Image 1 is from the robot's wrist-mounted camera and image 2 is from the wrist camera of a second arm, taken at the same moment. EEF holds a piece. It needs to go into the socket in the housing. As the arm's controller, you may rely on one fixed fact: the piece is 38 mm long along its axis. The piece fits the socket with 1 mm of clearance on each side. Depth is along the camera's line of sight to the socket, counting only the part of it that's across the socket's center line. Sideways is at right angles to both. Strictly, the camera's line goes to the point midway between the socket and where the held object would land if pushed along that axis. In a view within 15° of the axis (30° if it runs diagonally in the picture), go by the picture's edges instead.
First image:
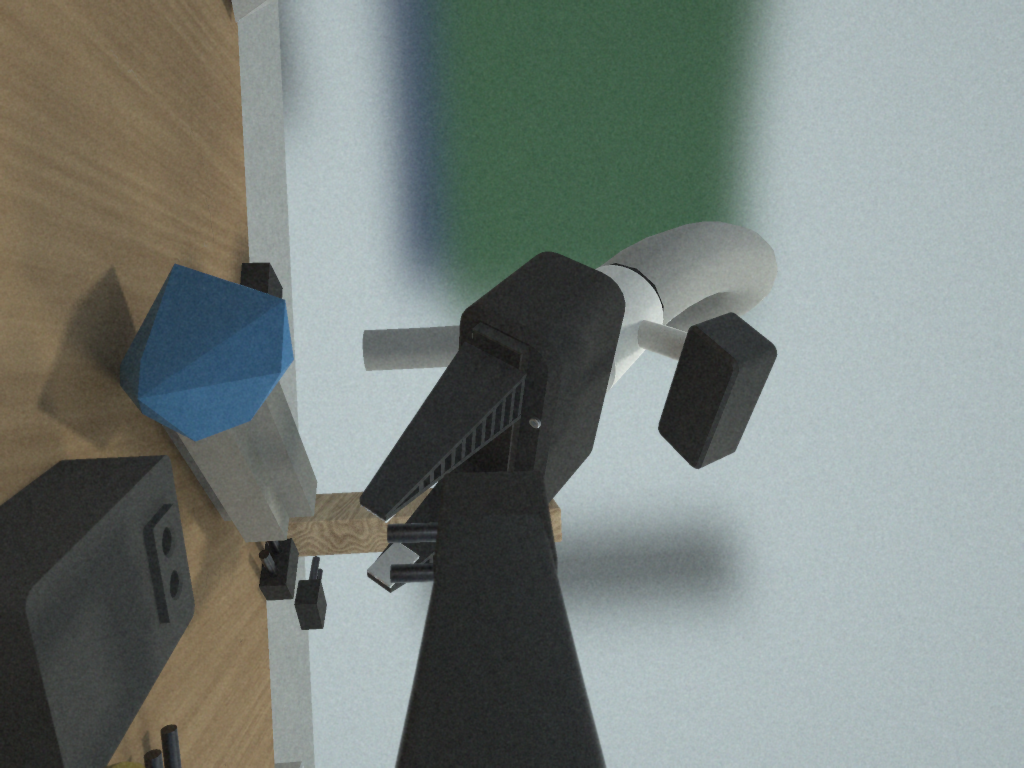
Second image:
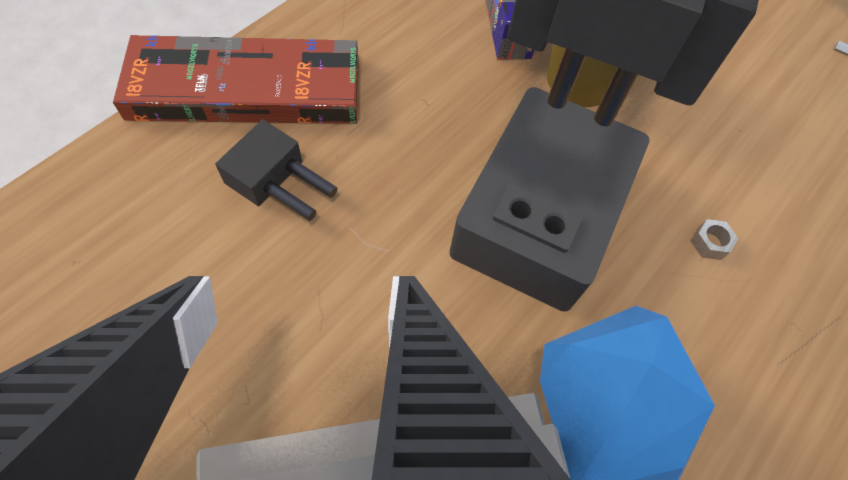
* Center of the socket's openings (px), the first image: x=172, y=562
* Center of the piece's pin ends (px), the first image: x=389, y=553
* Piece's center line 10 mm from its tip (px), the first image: x=428, y=552
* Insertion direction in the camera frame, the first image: [-1.00, 0.04, -0.07]
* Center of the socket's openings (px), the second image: x=538, y=216
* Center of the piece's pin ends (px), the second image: x=580, y=110
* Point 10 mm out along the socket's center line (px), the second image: x=545, y=200
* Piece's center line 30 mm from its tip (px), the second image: x=626, y=6
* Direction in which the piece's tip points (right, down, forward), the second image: [-0.08, 0.48, 0.87]
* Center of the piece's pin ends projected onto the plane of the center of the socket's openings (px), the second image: x=531, y=216
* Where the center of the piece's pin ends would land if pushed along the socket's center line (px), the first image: x=175, y=566
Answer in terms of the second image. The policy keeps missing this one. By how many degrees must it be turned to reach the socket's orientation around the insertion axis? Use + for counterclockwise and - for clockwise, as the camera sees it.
-3°
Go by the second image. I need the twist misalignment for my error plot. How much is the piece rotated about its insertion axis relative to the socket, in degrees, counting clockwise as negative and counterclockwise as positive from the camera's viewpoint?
3°
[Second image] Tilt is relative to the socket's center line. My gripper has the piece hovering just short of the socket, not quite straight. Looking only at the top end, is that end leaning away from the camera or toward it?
Away from the camera.
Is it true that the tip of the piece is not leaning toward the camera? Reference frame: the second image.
No
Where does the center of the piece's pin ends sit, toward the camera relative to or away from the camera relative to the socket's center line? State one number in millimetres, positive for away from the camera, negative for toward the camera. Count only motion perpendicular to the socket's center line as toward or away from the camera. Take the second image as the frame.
-1.3
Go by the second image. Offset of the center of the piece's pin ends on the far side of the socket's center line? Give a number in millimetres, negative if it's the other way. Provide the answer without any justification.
-1.3
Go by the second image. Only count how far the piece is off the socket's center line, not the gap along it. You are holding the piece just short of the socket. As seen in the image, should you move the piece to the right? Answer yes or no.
Yes
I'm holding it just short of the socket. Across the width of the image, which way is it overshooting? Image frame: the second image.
To the left.
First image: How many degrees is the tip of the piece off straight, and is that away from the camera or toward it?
2°, away from the camera
